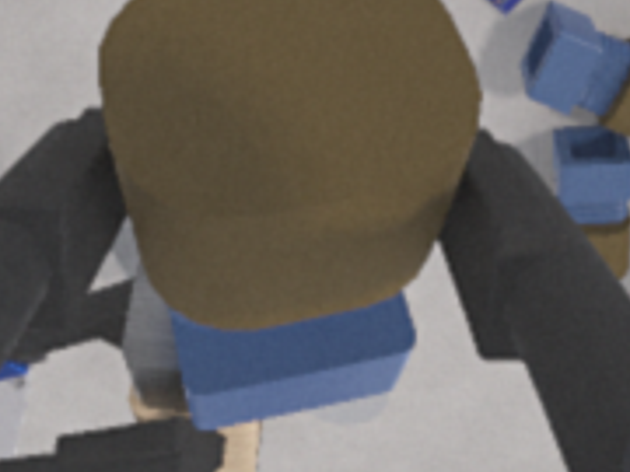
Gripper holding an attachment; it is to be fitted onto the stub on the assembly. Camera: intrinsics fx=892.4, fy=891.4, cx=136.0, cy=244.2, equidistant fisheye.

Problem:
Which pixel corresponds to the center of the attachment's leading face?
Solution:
(275, 316)
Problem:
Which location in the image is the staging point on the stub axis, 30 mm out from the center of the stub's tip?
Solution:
(177, 208)
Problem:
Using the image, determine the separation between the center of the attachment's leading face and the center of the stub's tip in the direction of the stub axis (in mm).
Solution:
2.5
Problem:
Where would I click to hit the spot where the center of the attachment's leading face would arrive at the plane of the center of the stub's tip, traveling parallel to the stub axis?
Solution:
(275, 323)
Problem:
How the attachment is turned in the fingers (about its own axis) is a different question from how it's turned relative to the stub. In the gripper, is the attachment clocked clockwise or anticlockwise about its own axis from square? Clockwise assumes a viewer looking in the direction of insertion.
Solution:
anticlockwise
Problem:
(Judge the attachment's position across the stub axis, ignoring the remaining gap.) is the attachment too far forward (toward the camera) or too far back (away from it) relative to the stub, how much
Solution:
too far forward, 2.6 mm
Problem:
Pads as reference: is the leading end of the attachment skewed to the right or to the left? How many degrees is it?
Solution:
0°
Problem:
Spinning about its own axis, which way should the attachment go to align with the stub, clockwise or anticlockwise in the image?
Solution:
It should go clockwise.
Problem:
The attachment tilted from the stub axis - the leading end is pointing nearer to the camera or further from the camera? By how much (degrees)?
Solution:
2° further
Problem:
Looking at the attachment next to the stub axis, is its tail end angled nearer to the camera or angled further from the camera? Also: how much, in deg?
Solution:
2° nearer
